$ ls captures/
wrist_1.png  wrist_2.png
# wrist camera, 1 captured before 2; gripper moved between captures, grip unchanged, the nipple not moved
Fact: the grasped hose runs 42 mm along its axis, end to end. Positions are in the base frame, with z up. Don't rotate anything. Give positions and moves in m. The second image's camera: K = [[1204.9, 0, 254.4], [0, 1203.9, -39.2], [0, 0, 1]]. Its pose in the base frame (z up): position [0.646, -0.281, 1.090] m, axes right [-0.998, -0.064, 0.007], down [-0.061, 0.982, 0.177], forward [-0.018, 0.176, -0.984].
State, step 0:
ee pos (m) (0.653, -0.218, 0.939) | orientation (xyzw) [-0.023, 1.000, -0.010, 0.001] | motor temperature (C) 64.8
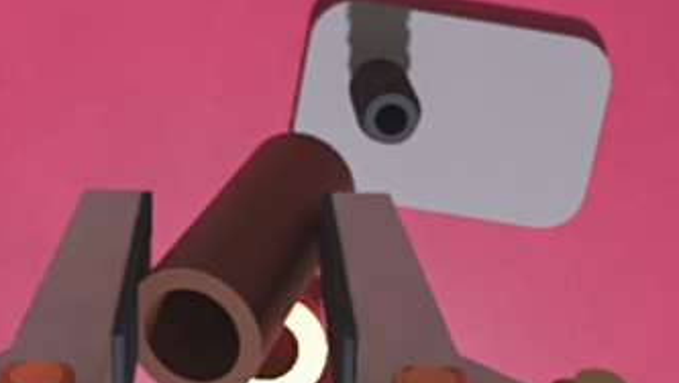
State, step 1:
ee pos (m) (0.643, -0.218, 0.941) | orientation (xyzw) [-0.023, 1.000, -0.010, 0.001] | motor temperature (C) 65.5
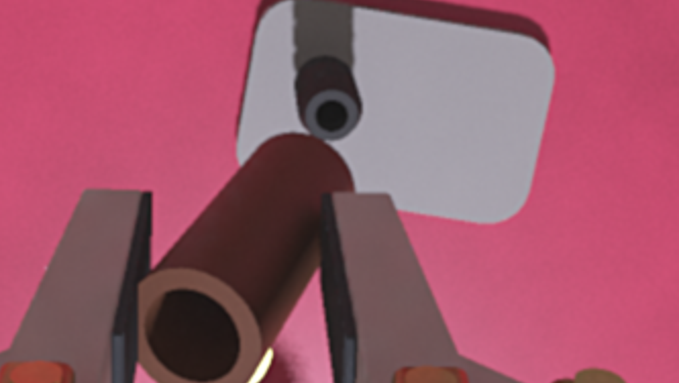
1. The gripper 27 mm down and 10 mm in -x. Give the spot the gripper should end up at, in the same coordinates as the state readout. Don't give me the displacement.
(0.633, -0.218, 0.914)
